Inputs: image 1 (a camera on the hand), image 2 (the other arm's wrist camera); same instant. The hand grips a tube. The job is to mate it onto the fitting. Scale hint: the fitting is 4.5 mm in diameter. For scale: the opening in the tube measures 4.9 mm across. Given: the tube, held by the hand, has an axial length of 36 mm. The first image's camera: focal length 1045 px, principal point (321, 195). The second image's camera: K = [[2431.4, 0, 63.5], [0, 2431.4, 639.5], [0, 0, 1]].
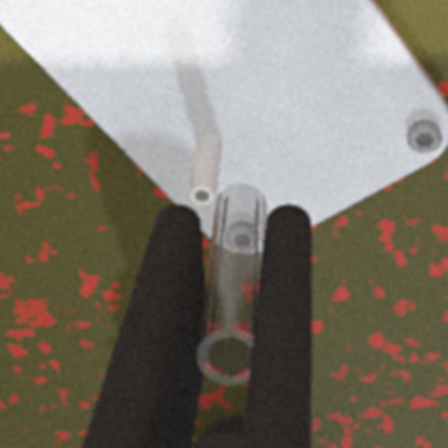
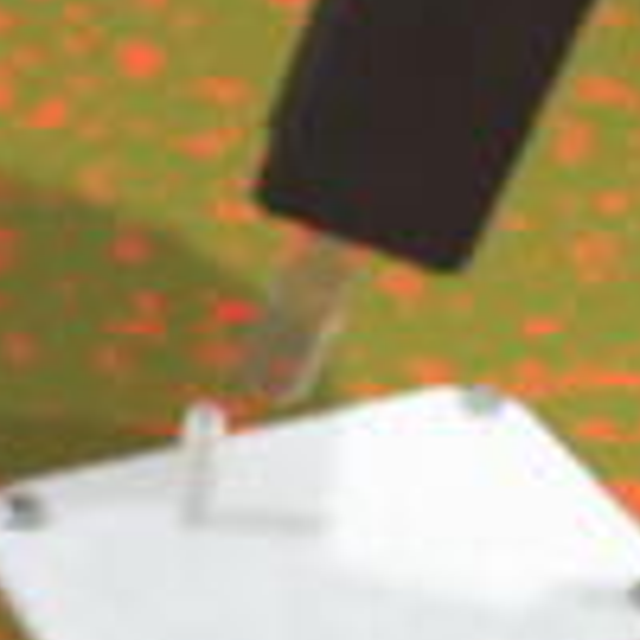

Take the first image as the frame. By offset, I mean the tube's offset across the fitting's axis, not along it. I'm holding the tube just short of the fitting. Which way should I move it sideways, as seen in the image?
Left.
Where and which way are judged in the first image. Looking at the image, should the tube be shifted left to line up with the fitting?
Yes
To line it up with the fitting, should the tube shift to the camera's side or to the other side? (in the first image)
the other side
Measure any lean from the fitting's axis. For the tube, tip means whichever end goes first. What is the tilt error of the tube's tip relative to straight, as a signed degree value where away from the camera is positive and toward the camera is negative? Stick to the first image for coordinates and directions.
+11.9°
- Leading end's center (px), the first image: (241, 206)
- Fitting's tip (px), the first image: (202, 196)
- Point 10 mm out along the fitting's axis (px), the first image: (195, 238)
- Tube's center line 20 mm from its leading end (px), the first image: (236, 279)
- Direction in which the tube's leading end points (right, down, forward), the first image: [-0.04, -0.43, 0.90]
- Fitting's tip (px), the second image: (206, 417)
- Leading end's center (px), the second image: (271, 379)
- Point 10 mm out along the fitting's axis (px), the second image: (216, 338)
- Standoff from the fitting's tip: 11 mm
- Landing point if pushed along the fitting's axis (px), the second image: (258, 464)
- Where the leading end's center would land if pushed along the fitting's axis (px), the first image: (245, 160)
